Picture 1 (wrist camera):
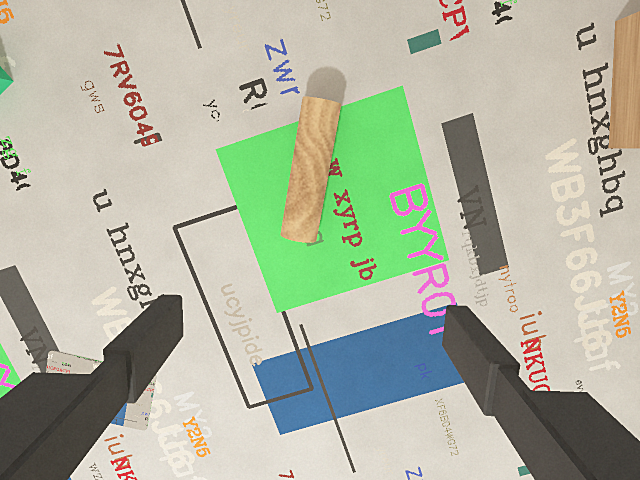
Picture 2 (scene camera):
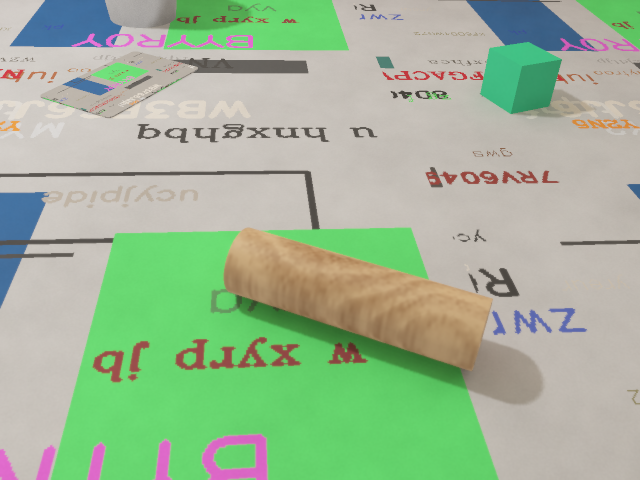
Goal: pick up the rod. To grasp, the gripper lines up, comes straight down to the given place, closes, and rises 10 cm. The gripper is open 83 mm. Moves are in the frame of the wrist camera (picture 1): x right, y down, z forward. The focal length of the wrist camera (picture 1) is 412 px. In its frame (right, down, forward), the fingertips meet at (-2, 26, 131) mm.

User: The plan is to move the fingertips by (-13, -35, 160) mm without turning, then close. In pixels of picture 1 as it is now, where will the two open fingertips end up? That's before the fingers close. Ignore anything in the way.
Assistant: (240, 224) and (357, 228)

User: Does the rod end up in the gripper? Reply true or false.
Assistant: true
